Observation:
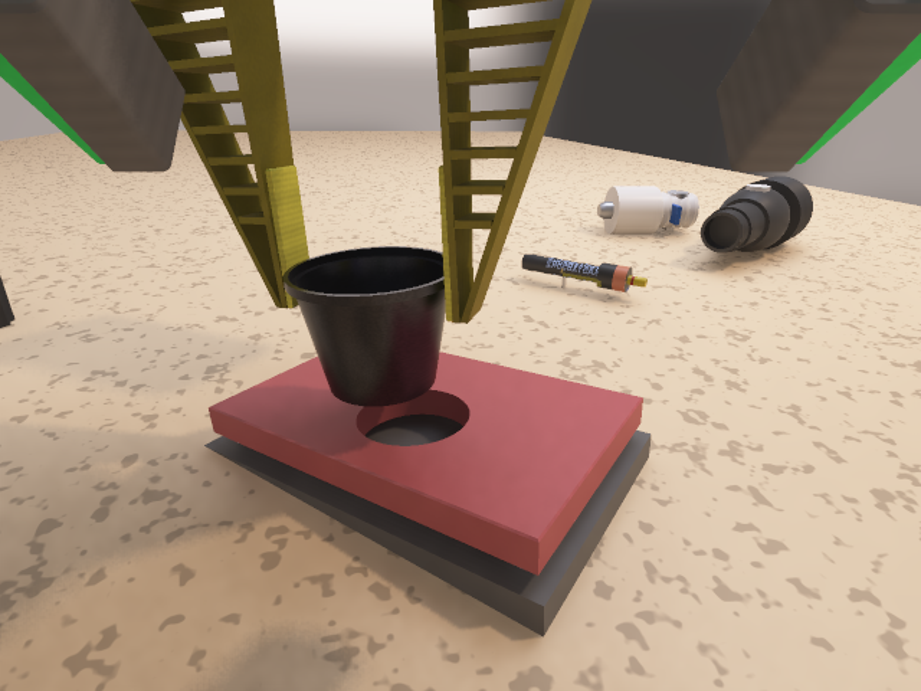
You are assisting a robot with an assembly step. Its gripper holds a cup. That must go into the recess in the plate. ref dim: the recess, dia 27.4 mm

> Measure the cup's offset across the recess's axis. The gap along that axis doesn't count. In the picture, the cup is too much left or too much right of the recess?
Too much left
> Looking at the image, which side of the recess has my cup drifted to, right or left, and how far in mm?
Left, 6.4 mm
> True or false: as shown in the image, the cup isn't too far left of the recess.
False
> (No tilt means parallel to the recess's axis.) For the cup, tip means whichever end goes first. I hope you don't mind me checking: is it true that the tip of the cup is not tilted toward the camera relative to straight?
Yes
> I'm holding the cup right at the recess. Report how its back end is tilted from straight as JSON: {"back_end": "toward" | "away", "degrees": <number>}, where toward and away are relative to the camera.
{"back_end": "toward", "degrees": 2}
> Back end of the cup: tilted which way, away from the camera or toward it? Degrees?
Toward the camera, 2°
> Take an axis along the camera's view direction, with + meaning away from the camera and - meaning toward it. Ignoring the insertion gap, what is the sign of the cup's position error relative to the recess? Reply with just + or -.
+
